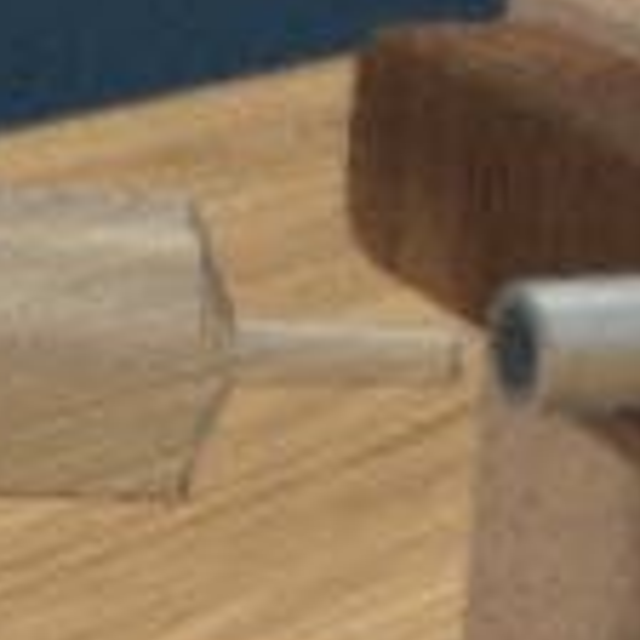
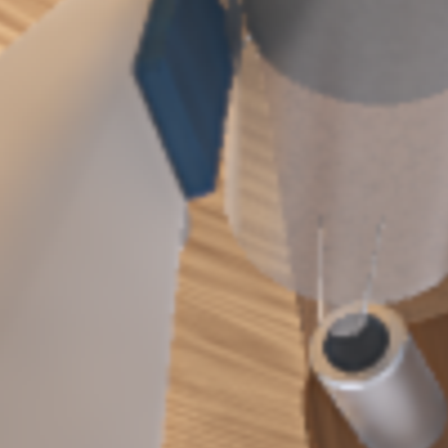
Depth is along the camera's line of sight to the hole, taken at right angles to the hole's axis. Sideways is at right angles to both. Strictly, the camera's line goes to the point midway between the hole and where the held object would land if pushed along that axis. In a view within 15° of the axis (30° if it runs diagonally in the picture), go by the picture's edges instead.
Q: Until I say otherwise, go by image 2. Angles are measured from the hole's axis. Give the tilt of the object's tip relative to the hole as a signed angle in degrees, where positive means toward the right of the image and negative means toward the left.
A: -19°
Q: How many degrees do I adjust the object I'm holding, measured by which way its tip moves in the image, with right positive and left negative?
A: 19°
